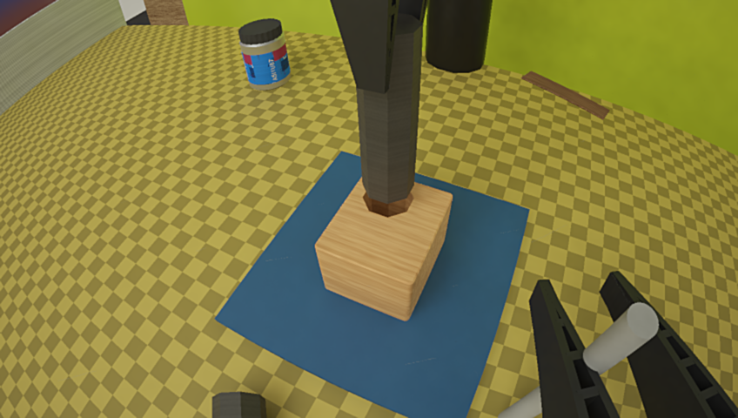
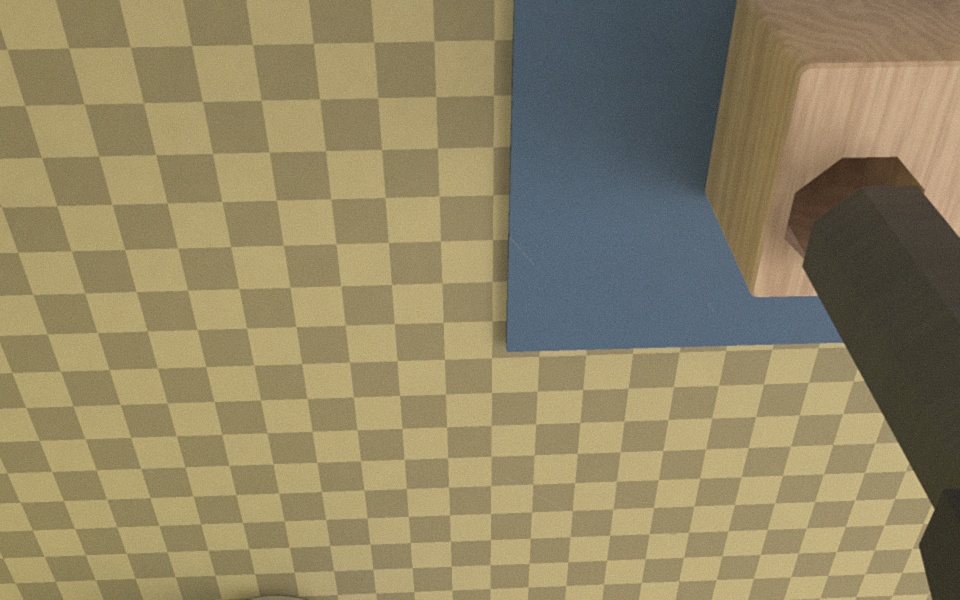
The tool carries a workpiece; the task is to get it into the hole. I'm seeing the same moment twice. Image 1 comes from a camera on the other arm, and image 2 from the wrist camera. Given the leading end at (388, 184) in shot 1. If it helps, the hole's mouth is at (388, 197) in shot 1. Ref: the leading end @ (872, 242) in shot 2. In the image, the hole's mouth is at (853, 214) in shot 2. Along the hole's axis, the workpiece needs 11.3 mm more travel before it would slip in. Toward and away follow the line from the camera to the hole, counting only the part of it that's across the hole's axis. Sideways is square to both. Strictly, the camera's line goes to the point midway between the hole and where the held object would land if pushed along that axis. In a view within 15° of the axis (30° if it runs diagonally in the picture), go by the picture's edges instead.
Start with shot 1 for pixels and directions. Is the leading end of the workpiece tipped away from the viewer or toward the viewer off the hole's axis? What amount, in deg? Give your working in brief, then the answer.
If it were straight, the workpiece would be seen about 45° from end-on
It's seen about 45° from end-on
Its tail end leans 45 - 45 = 0°
So: 0 degrees
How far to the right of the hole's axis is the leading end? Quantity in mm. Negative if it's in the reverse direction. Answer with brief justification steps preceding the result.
Leading end at (388, 184), hole at (388, 197)
Gap along the axis ≈ 11.3 mm
Pushed straight in, it lands at (388, 197)
Its miss has a component of 0.0 px to the left
Scale that way ≈ 1.64 px/mm
Offset = 0.0 / 1.64 = 0.0 mm
So: 0.0
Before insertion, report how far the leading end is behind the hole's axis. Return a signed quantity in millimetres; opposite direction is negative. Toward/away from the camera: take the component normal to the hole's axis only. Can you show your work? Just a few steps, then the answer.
Shot 1: leading end at (388, 184), hole at (388, 197)
Shot 2: leading end at (872, 242), hole at (853, 214)
Let g be the gap along the axis, d the offset away from shot 1's camera, and s the offset to the right in shot 1
s ≈ 0.0 mm
In shot 1 it looks 7.7 mm out along the axis: 0.68 g + 0.73 d = 7.7
In shot 2 it looks 0.0 mm across the axis (right is positive): -0.96 d + 0.26 s = 0.0
Solving: g = 11.3 mm, d = 0.0 mm
So: 0.0
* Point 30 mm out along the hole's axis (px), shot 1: (388, 160)
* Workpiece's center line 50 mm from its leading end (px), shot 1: (388, 114)
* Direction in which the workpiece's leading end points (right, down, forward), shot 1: [0.03, 0.66, 0.75]
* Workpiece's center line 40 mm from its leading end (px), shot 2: (954, 365)
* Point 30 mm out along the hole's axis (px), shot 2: (907, 294)
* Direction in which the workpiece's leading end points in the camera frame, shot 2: [-0.04, -0.61, 0.79]
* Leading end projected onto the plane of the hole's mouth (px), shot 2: (853, 214)
